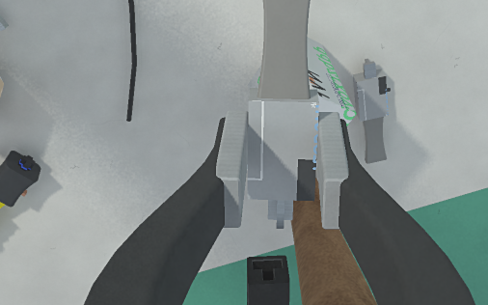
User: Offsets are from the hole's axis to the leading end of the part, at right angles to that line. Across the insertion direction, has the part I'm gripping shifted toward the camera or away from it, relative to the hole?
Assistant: It has shifted away from the camera.
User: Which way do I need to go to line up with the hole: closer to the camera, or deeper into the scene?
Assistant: Closer to the camera.
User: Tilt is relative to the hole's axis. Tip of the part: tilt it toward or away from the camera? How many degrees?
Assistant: Away, 3°
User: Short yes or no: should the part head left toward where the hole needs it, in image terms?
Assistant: Yes
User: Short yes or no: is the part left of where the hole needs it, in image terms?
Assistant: No
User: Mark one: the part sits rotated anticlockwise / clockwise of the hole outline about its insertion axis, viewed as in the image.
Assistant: clockwise
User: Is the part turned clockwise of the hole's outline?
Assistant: Yes.
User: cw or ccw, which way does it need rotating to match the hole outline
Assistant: ccw
